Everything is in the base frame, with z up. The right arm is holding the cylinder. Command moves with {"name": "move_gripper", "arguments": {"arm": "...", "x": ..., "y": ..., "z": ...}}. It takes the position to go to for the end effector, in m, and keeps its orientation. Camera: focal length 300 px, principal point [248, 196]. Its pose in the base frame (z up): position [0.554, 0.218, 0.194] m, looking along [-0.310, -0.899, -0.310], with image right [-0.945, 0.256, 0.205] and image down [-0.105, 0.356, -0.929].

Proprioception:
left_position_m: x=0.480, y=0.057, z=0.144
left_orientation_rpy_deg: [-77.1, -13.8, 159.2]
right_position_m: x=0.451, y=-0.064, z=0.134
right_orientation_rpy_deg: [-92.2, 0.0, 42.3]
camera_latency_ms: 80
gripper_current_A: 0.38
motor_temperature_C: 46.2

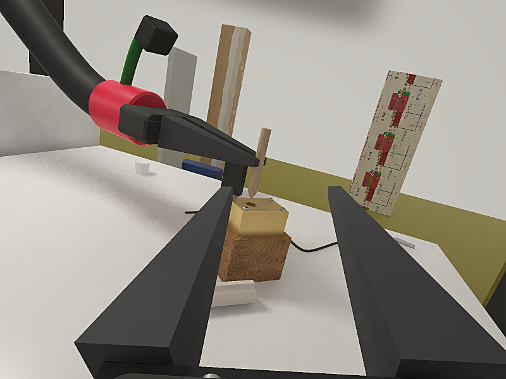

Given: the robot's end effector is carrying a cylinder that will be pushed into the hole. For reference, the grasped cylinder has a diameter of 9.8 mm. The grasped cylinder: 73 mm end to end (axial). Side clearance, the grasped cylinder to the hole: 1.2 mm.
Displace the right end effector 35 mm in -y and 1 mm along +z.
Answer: {"name": "move_gripper", "arguments": {"arm": "right", "x": 0.451, "y": -0.099, "z": 0.135}}
